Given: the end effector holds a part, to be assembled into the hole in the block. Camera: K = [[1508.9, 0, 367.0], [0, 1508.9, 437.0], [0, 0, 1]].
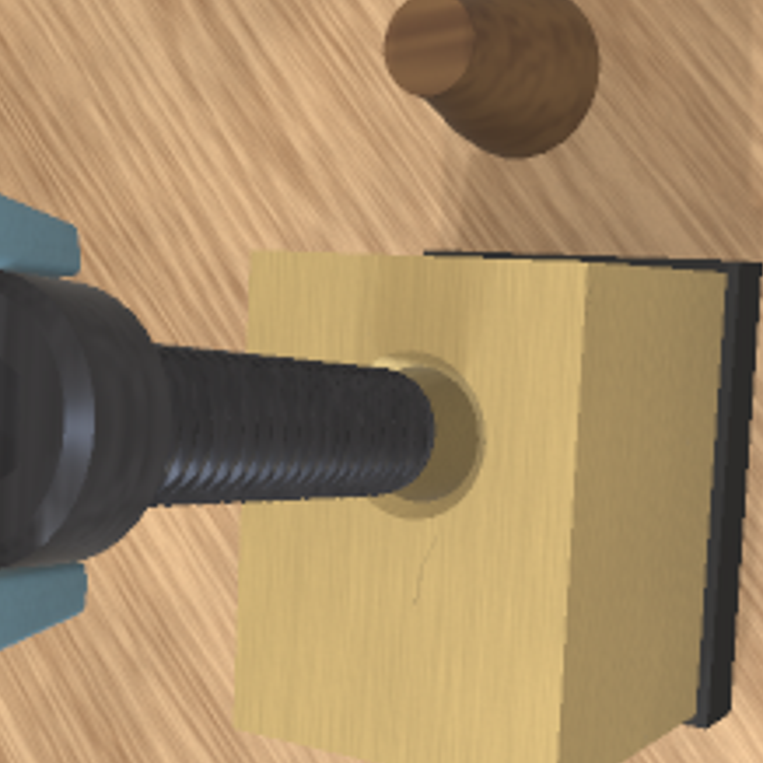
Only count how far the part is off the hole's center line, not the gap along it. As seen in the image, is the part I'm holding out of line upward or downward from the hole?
upward

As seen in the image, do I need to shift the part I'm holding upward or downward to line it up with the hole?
downward

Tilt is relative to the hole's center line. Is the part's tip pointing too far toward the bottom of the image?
Yes

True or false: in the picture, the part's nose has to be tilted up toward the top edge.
True

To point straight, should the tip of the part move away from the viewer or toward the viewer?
toward

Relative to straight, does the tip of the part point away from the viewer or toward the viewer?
away
